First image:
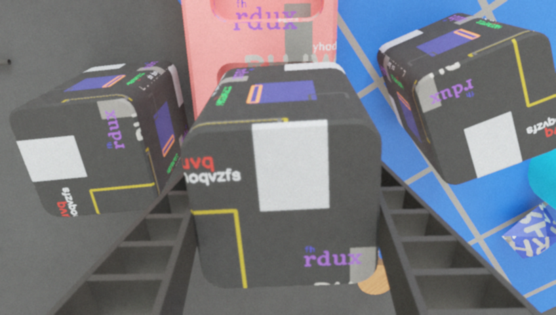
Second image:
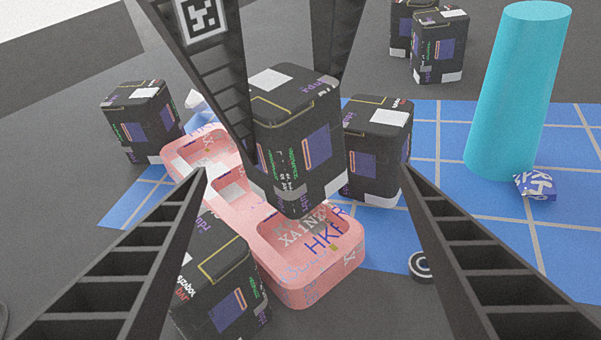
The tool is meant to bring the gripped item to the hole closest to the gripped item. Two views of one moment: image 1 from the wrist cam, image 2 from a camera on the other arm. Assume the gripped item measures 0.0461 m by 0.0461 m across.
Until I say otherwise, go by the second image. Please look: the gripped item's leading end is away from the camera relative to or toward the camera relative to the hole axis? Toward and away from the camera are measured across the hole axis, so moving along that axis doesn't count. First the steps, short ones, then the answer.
The second image: leading end at [298, 183], hole at [301, 226]
The first image: leading end at [285, 124], hole at [270, 113]
Let g be the gap along the axis, d the offset away from the second image's camera, and s the offset to the right in the second image
s ≈ 2.8 mm
In the second image it looks 25.7 mm out along the axis: 0.67 g + 0.75 d - 0.01 s = 25.7
In the first image it looks 3.6 mm out along the axis: 0.32 g - 0.85 d + 0.41 s = 3.6
Solving: g = 29.3 mm, d = 8.1 mm
Final answer: away
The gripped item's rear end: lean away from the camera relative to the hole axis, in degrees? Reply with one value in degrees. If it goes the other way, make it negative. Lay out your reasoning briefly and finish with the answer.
If it were straight, the gripped item would be seen about 48° from end-on
It's seen about 48° from end-on
Its rear end leans 48 - 48 = 0°
Final answer: 0
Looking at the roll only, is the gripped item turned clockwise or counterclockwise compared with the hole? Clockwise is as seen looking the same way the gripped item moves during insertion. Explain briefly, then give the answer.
Across its leading end, its midline runs from [270, 203] to [324, 165]
Matched to the hole, that would run from [269, 203] to [325, 165]
So it's rolled about 2° counterclockwise
Final answer: counterclockwise
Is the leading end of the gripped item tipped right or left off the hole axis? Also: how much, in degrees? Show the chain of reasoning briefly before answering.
Leading end at [298, 183]
50 mm back along its center line: [284, 113]
If it were straight, that would be at [285, 113]
The difference has a component of 1.5 px left
At about 1.91 px/mm, that's 1.5 / 1.91 = 0.8 mm
Its rear end leans asin(0.8 / 50) = 1° that way, so its leading end points right
Final answer: right, 1 degree
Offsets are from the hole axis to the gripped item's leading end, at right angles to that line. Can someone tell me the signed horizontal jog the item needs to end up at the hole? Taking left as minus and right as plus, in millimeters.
-2.8 mm
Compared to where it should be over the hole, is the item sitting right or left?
right
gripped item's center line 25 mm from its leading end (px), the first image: [285, 149]
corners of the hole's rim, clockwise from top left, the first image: [215, 63], [323, 60], [321, 158], [223, 160]
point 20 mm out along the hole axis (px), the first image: [269, 128]
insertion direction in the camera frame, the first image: [0.00, -0.41, 0.91]
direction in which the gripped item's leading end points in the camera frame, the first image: [0.01, -0.40, 0.92]
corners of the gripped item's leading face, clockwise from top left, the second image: [248, 187], [301, 152], [350, 180], [294, 222]
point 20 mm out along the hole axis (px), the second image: [297, 205]
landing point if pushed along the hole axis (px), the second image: [304, 216]
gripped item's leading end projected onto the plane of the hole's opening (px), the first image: [285, 101]
